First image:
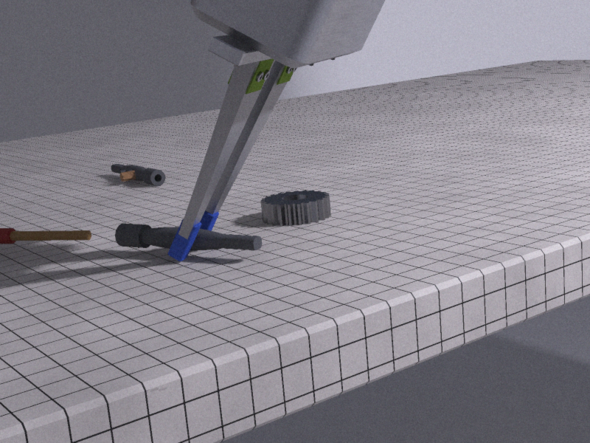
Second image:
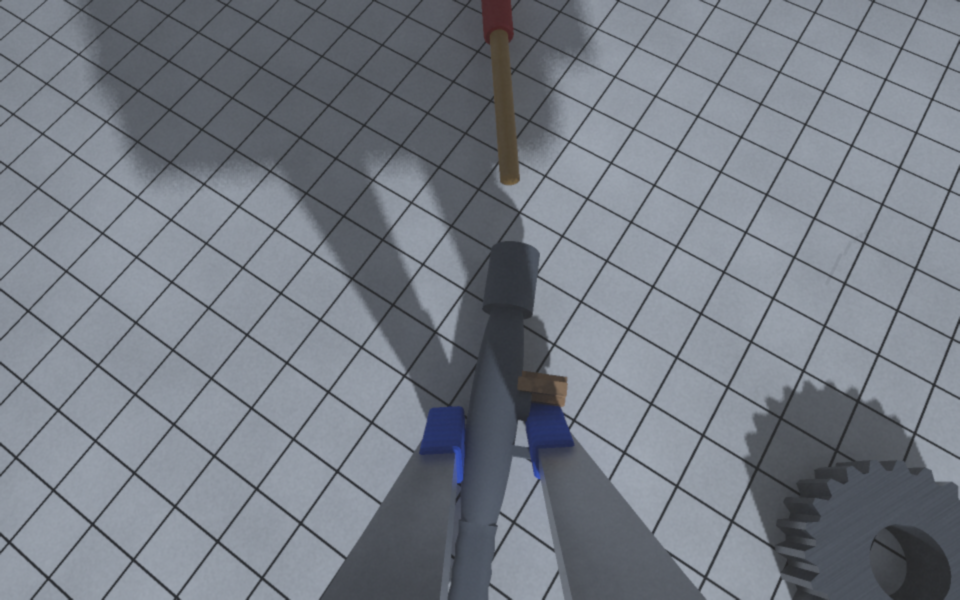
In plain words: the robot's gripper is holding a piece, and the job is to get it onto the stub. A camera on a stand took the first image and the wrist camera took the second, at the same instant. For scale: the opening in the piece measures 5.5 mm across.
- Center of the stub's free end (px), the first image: (88, 235)
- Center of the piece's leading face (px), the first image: (122, 234)
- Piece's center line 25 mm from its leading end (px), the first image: (161, 237)
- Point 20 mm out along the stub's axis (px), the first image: (123, 234)
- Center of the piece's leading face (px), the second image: (515, 251)
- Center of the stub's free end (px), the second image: (510, 180)
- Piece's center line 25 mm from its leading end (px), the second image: (501, 353)
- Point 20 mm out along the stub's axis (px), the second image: (515, 253)
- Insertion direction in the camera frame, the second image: [-0.05, -0.94, 0.33]
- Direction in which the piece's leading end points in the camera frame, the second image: [0.15, -0.94, 0.31]
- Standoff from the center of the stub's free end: 19.5 mm
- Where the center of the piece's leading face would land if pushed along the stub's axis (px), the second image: (510, 179)
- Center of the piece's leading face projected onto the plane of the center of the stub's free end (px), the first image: (88, 235)

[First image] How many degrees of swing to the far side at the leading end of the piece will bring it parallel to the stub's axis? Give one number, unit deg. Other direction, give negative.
-10.8

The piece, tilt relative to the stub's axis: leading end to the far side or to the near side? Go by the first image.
Far side

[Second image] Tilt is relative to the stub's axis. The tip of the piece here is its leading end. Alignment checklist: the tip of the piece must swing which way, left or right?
left

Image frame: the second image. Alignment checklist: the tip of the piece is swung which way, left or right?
right

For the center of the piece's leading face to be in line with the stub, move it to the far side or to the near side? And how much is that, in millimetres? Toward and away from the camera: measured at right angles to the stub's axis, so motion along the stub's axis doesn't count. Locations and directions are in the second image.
Far side, 0.1 mm

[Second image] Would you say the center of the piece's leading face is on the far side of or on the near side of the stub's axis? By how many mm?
Near side, 0.1 mm
